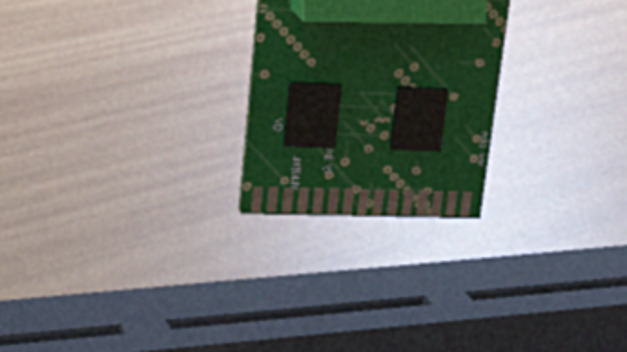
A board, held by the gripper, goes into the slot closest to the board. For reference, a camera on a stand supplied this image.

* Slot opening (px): (300, 312)
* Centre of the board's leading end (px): (361, 215)
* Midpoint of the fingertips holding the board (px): (375, 5)
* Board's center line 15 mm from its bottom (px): (373, 108)
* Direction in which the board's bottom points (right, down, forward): [-0.16, 0.90, 0.40]
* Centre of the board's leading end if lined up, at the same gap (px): (296, 220)
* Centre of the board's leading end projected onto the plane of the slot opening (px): (364, 305)

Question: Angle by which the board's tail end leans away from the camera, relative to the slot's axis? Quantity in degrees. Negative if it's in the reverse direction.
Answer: -6.5

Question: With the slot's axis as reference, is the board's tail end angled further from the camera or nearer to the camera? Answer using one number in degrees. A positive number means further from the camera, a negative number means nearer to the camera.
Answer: -6.5

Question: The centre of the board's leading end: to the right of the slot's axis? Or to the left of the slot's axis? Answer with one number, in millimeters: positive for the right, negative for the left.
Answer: 8.5

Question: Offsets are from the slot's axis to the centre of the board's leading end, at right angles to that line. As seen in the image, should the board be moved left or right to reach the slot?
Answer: Left

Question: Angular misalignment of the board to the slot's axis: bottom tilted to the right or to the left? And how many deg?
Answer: 7.5° left

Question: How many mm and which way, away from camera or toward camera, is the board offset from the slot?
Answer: 1.9 mm away from the camera.

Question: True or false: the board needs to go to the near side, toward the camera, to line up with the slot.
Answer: True
